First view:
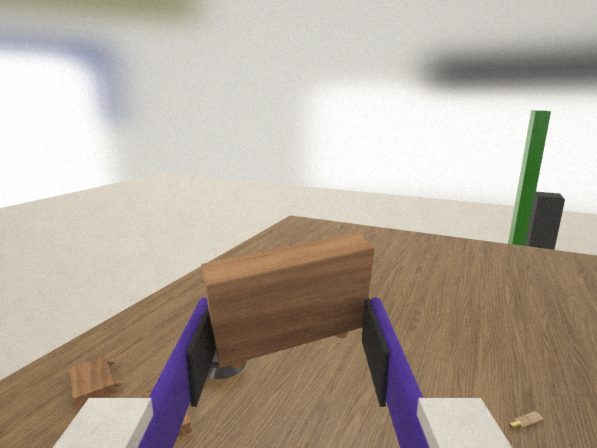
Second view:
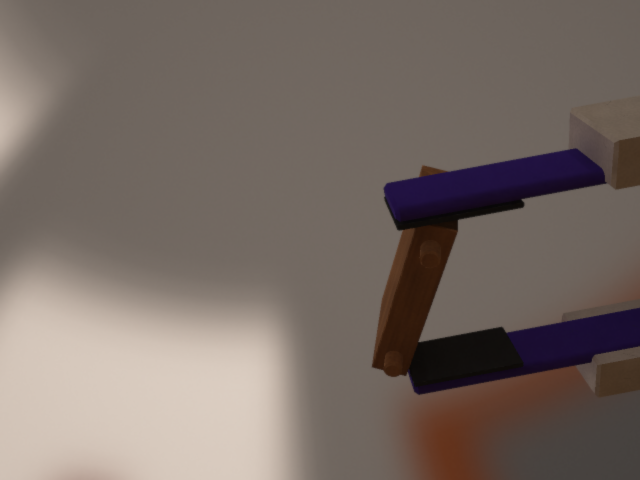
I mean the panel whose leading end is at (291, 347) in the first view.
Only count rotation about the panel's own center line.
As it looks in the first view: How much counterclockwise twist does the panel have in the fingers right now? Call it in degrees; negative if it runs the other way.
20

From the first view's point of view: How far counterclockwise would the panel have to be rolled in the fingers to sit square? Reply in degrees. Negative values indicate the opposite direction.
-20

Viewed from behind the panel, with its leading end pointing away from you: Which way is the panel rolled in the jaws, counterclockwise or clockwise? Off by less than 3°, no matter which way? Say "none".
Counterclockwise

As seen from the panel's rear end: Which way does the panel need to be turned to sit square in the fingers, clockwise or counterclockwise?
Clockwise
